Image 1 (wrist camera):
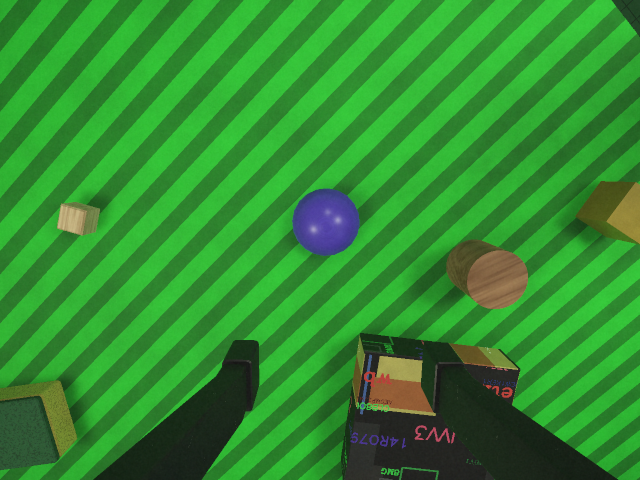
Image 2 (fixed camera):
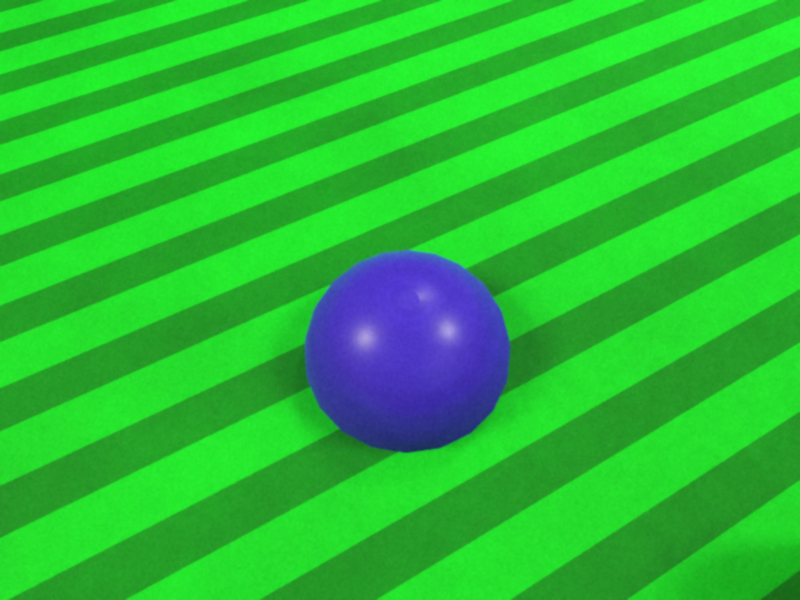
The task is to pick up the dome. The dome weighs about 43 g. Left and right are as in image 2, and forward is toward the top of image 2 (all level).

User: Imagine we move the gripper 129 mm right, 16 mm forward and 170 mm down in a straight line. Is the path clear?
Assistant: Yes.
